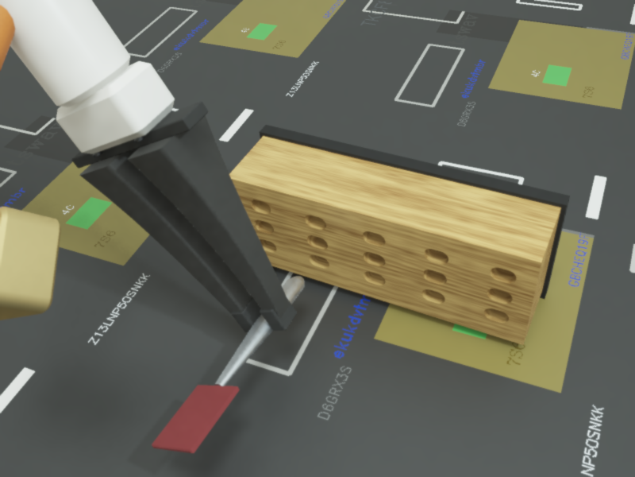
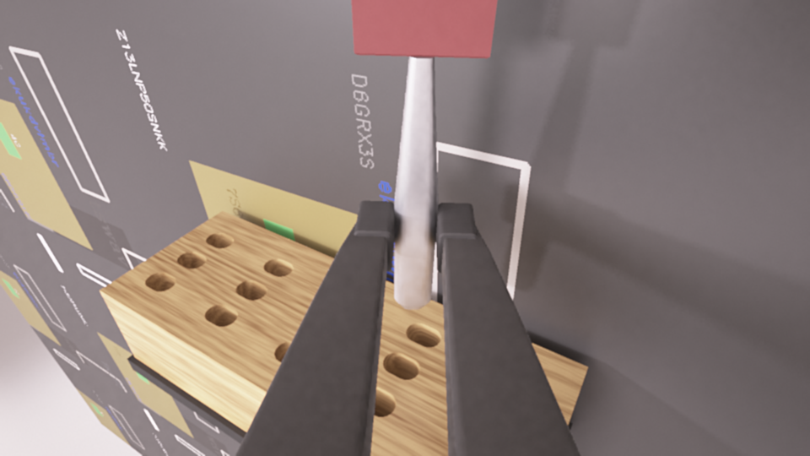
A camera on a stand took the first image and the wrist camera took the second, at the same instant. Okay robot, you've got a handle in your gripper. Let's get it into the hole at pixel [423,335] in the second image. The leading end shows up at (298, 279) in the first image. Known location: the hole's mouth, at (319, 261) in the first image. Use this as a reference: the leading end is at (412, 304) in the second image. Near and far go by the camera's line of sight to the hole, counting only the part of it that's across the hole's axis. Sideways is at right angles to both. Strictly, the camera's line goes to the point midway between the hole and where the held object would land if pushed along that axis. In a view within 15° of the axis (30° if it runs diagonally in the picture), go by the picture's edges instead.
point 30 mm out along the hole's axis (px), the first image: (296, 295)
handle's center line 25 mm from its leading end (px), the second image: (414, 249)
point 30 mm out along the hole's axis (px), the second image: (426, 277)
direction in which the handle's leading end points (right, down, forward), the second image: [-0.01, 0.76, 0.65]
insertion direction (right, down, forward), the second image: [-0.01, 0.79, 0.61]
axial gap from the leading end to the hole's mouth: 25 mm
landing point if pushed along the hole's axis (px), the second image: (411, 351)
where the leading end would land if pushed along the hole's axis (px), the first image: (318, 250)
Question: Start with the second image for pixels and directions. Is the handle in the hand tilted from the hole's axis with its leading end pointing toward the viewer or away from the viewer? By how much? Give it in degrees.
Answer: 3 degrees away
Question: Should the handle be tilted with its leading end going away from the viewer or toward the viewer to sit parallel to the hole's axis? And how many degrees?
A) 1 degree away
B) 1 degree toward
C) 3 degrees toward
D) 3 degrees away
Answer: C
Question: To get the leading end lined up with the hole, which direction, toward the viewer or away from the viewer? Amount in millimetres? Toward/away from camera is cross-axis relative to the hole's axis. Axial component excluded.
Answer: 8 mm away
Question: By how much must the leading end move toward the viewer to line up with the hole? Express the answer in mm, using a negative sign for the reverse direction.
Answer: -8
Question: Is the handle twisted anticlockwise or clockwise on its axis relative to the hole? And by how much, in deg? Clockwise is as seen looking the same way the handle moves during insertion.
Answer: 29 degrees anticlockwise
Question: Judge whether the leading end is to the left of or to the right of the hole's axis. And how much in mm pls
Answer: 4 mm left
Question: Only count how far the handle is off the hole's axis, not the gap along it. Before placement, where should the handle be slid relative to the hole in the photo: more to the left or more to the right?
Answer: It should be slid more to the right.
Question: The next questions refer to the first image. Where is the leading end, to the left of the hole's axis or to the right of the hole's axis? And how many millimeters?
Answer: 4 mm left
